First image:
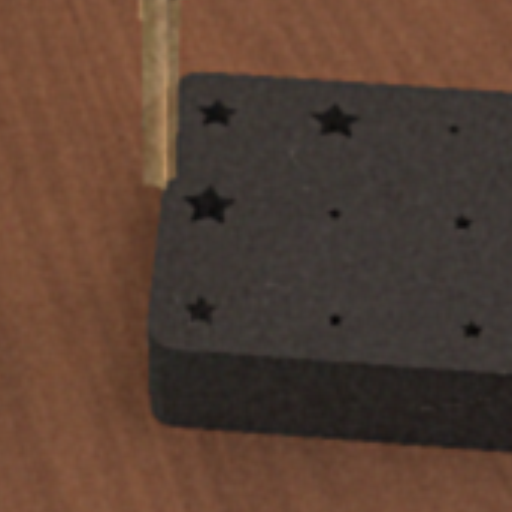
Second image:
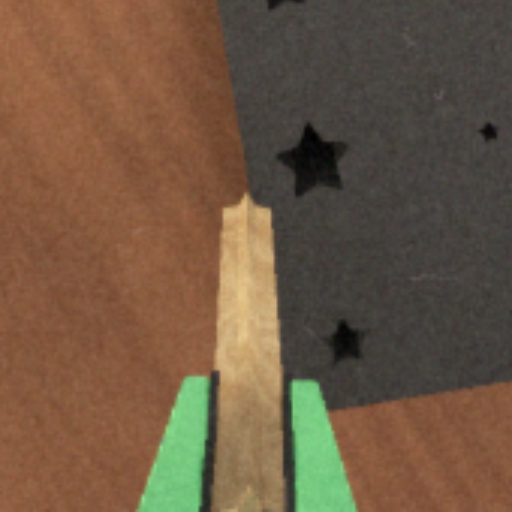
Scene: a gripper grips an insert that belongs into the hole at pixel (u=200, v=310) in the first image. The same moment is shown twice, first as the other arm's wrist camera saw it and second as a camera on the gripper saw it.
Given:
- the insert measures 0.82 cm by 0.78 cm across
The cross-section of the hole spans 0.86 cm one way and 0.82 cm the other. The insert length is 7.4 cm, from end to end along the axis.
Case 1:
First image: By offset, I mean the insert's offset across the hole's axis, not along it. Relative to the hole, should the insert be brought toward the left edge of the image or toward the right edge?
It should be brought toward the right edge.
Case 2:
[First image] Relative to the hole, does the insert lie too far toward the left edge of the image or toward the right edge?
It lies too far toward the left edge.
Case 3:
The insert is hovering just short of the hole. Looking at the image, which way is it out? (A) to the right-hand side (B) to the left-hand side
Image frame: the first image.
B
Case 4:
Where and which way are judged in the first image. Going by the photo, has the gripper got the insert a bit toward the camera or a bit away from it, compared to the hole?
A bit away from the camera, 31.5 mm.
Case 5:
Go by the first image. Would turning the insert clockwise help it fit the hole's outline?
No.
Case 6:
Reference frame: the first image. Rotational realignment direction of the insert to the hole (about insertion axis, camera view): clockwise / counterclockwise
counterclockwise
